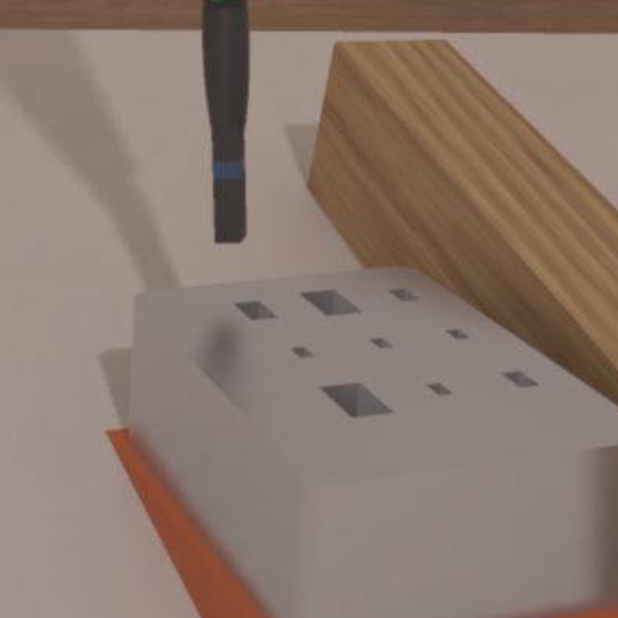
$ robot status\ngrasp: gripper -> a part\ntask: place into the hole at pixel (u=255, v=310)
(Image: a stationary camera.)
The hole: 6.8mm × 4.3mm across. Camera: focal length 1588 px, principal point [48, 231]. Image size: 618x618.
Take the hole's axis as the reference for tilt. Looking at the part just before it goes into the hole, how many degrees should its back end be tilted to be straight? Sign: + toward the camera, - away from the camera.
+9°

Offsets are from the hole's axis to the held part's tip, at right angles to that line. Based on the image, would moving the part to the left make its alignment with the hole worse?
Yes

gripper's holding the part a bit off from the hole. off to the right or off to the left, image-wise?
to the left

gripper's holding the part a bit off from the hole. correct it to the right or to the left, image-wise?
to the right

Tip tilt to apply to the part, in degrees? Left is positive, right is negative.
+5°

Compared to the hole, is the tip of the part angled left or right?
Right.

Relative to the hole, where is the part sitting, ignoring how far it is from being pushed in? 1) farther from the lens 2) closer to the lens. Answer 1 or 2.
1

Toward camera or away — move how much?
9 mm toward the camera.

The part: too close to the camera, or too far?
Too far
